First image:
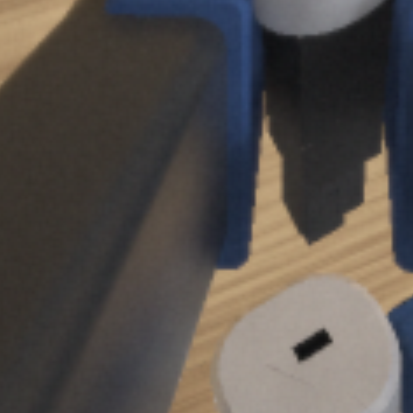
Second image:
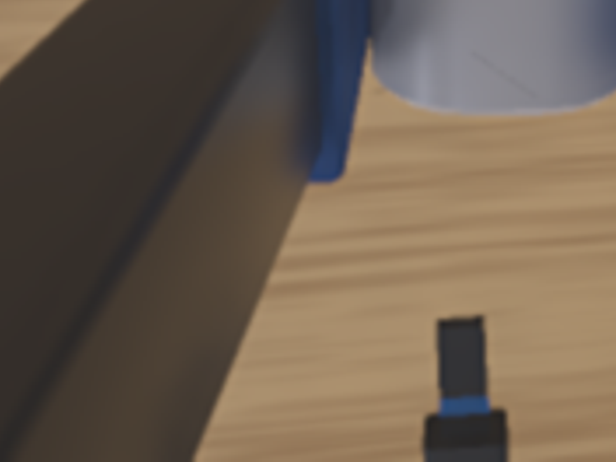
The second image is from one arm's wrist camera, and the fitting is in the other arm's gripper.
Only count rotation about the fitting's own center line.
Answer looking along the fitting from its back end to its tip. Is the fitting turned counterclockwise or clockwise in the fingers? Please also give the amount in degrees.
Counterclockwise, 30.0°
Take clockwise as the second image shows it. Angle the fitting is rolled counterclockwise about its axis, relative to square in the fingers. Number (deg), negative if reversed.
-30.0
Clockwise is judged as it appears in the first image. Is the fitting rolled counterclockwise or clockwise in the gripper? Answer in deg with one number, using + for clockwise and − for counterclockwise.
-30.0
